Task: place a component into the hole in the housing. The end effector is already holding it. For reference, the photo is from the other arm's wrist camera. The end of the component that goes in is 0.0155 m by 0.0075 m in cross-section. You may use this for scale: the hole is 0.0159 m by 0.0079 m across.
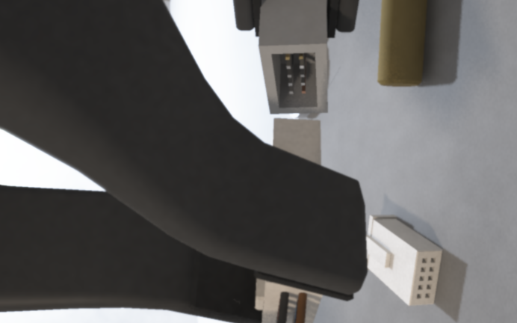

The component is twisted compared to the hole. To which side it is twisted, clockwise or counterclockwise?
Clockwise
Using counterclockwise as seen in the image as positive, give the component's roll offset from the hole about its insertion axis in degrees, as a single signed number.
-8
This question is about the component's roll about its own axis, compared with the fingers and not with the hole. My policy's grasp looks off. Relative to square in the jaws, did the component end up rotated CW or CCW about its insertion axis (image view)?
CCW
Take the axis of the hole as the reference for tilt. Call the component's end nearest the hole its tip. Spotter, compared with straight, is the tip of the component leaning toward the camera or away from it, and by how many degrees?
Away from the camera, 4°
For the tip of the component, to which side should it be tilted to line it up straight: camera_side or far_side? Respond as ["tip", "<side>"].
["tip", "camera_side"]
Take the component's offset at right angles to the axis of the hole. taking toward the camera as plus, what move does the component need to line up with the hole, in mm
-4 mm
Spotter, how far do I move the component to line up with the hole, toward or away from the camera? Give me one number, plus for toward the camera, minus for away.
-4 mm
